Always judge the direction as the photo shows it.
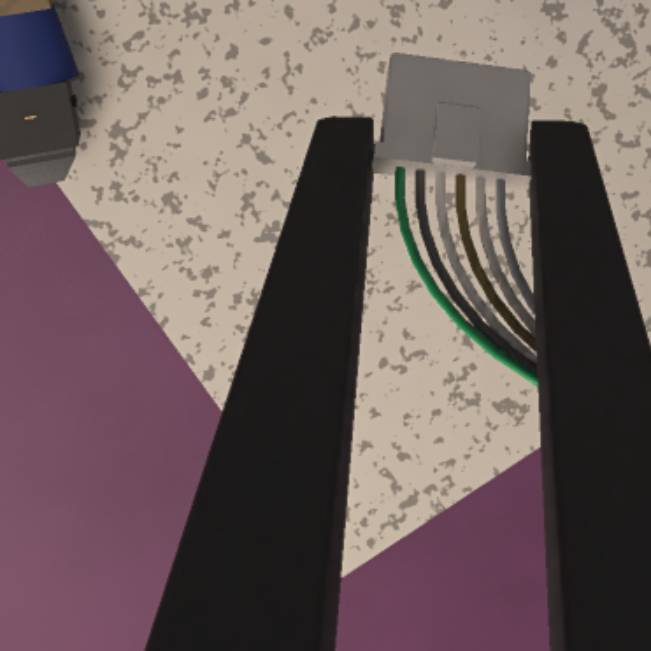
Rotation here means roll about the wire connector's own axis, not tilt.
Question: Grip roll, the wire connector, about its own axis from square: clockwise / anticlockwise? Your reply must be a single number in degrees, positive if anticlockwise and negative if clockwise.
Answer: -8
